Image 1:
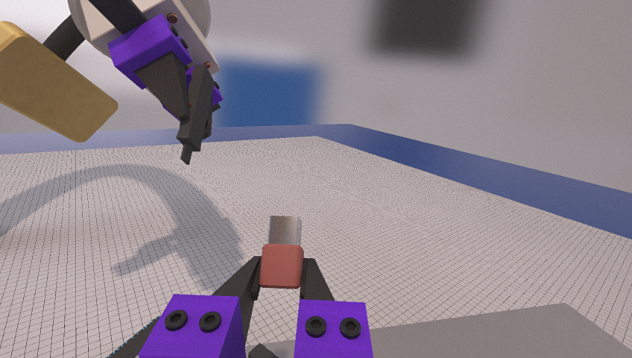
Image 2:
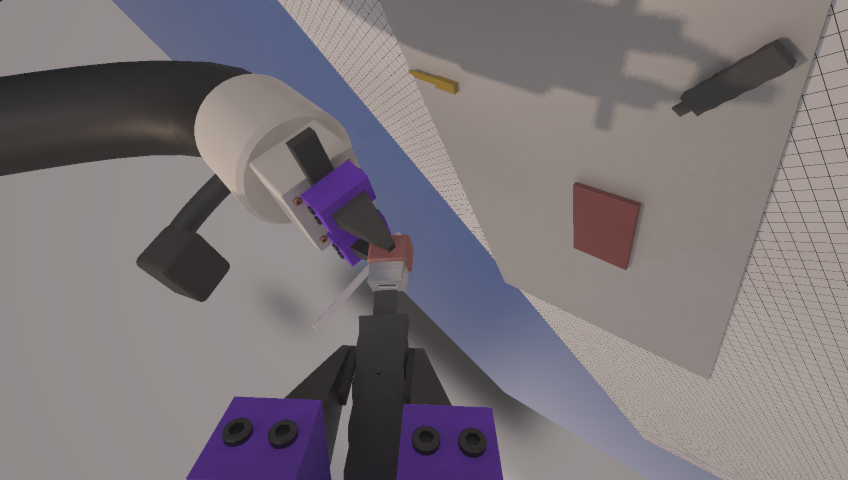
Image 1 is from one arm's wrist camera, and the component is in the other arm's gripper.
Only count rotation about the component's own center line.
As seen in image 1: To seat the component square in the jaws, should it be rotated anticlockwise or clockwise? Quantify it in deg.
Anticlockwise, 8 degrees

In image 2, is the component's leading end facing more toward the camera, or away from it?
Away

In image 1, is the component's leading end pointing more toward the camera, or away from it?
Toward

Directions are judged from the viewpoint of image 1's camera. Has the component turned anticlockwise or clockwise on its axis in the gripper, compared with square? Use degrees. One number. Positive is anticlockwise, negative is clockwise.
-8
